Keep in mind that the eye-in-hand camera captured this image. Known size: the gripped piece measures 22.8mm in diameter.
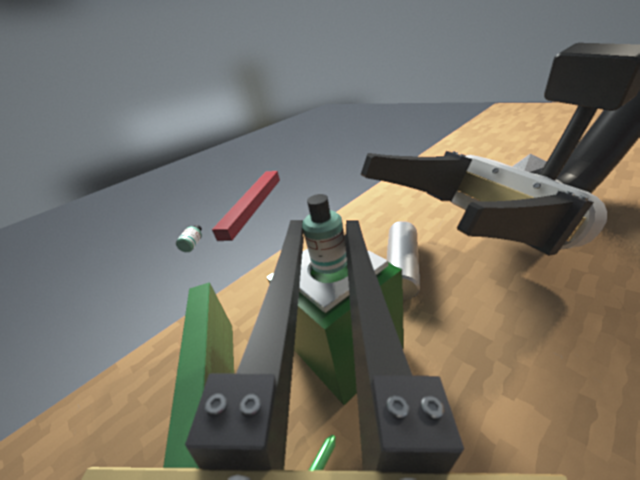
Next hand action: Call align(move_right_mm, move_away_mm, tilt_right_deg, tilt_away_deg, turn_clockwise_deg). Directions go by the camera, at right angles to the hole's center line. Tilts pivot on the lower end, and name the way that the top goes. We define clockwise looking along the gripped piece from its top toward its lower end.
align(0.0, -0.8, 0, 0, 0)
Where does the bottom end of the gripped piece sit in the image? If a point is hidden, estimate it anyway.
(330, 263)
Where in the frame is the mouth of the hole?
(330, 266)
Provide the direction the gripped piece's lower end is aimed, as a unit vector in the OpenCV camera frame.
[0.17, 0.82, 0.55]
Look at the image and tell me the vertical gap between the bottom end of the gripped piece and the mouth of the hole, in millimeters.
1.3 mm
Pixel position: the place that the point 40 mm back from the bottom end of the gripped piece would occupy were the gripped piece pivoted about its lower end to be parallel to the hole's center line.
(318, 206)
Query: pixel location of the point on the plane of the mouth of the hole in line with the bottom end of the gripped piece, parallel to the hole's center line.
(330, 265)
